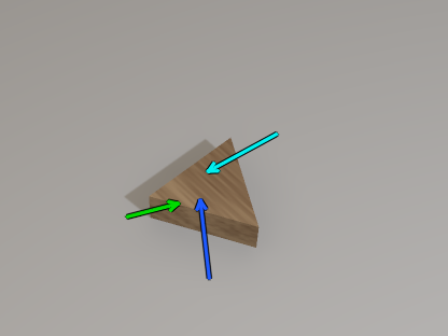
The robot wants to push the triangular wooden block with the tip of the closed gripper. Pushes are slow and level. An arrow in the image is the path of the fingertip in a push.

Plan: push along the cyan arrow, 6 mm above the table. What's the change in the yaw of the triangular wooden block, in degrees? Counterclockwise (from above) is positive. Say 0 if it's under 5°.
27
